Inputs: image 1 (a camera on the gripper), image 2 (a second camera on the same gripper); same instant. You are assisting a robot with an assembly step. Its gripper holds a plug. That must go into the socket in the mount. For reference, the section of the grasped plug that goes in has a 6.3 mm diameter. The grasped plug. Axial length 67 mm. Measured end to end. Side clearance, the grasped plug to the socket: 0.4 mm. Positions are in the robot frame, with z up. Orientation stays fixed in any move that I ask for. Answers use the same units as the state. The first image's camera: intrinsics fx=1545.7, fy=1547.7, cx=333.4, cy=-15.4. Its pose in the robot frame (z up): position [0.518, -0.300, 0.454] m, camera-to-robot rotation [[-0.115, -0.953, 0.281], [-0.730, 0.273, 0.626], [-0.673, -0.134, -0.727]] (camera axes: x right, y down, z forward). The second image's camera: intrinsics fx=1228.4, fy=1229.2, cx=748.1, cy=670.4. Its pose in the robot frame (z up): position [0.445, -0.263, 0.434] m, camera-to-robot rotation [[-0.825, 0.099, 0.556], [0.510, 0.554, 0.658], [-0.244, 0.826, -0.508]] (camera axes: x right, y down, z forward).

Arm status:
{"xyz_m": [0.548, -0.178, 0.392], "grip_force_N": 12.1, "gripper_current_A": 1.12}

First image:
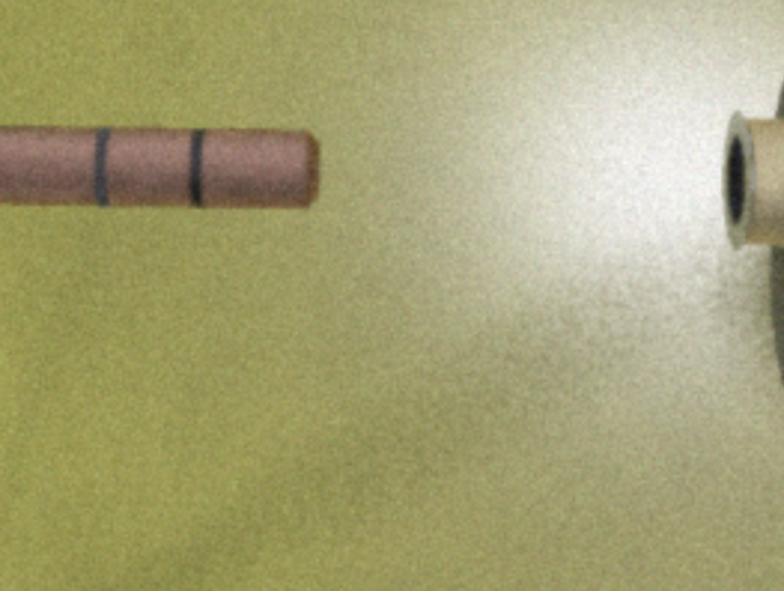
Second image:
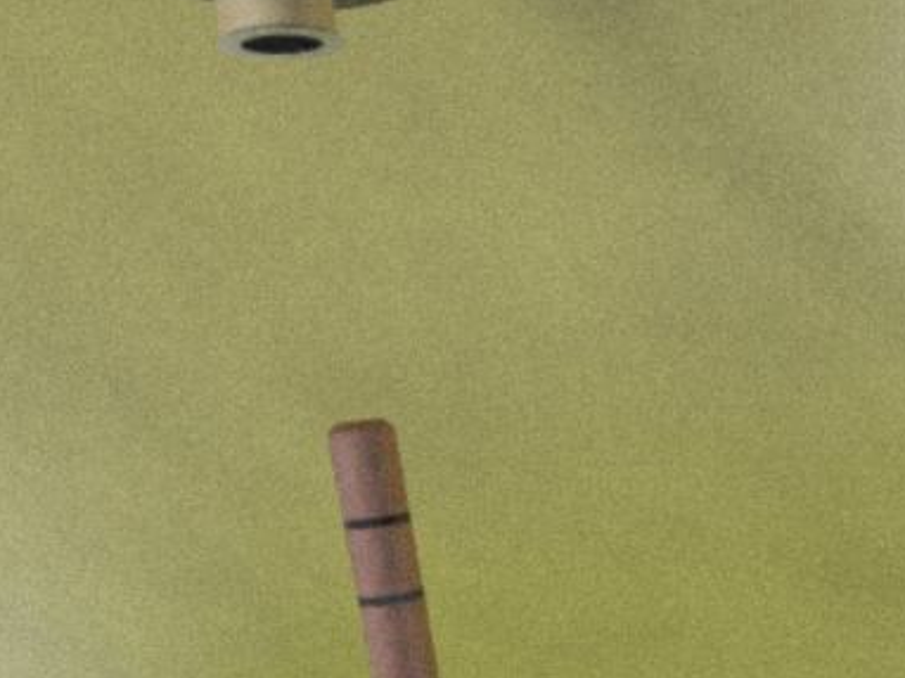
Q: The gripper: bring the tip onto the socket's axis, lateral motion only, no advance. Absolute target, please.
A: [0.548, -0.179, 0.393]
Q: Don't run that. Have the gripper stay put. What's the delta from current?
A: [0.000, 0.000, 0.000]
